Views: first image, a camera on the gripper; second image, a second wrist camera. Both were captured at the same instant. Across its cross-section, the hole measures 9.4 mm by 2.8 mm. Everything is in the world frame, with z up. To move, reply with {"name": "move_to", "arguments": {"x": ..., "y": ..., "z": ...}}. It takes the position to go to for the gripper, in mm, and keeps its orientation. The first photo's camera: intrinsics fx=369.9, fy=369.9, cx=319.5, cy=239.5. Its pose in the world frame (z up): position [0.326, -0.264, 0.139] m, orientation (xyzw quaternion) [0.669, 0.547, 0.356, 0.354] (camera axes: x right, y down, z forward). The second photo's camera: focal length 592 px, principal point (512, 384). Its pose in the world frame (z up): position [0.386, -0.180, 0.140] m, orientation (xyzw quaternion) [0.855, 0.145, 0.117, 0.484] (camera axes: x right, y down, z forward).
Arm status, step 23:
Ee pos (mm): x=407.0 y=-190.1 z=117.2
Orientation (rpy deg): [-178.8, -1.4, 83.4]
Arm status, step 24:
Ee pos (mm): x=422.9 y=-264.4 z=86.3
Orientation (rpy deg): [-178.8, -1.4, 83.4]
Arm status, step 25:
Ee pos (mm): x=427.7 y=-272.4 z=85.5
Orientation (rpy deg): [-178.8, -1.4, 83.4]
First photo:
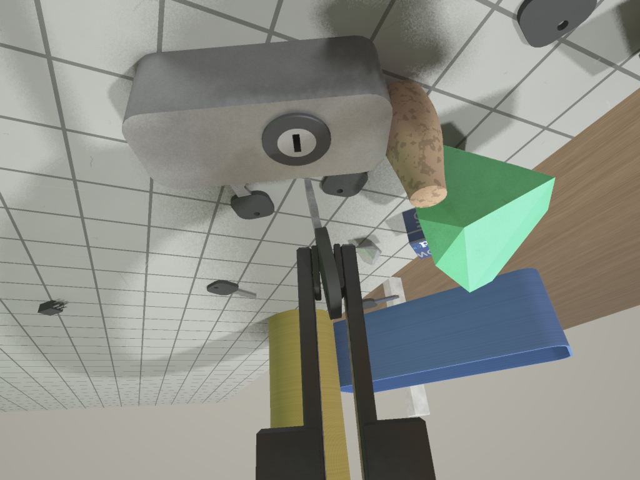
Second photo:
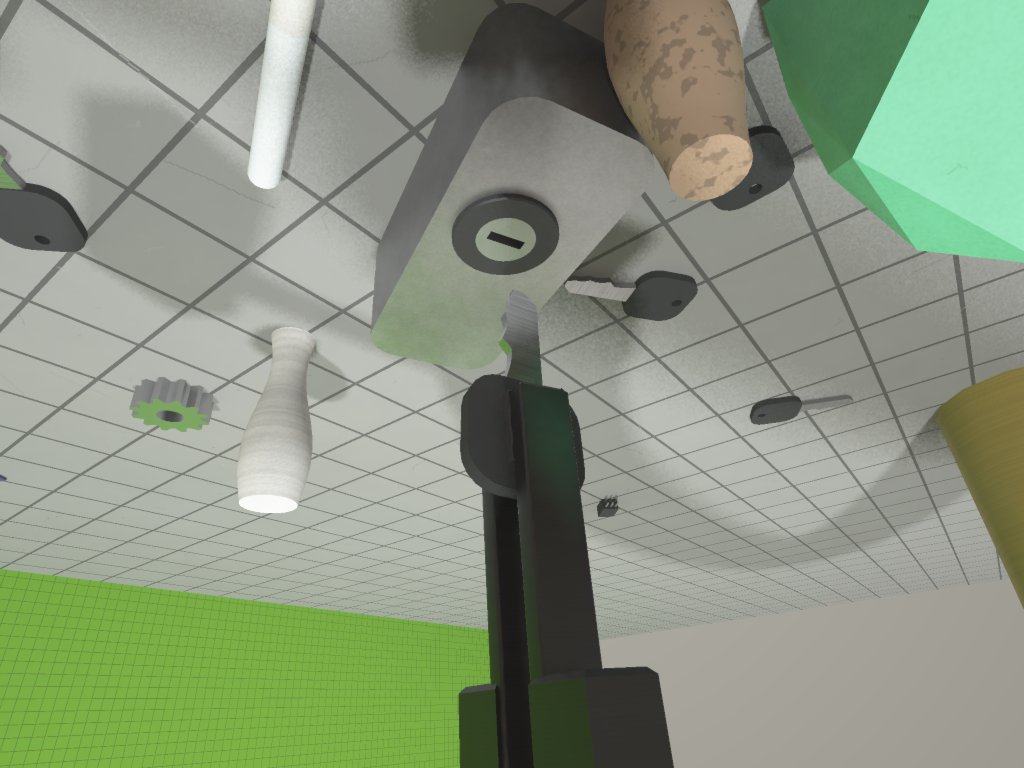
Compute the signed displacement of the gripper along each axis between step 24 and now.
x=4.8 y=-8.0 z=-0.8
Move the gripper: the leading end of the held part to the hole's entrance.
{"name": "move_to", "arguments": {"x": 427.3, "y": -275.0, "z": 66.6}}
